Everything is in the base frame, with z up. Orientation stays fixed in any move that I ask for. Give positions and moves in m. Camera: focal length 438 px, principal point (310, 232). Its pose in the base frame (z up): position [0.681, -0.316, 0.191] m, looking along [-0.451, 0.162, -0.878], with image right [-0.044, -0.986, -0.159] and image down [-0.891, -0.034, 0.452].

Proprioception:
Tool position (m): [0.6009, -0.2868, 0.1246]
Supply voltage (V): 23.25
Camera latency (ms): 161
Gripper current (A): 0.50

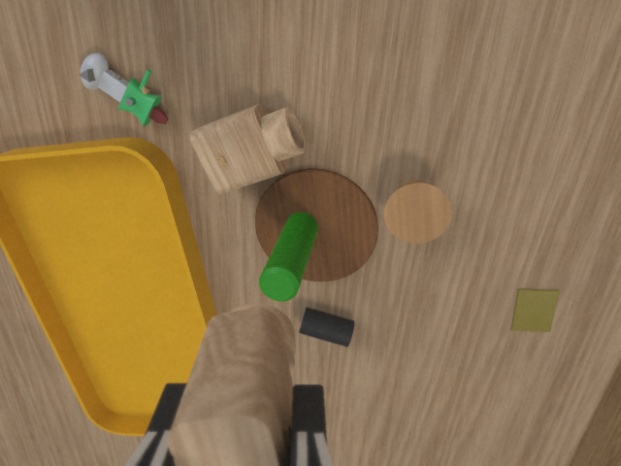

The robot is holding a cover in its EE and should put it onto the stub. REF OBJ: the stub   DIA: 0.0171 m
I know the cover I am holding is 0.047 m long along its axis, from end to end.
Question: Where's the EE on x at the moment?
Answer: 0.6009
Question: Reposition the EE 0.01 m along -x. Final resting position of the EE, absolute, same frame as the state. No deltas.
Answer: [0.5909, -0.2868, 0.1246]
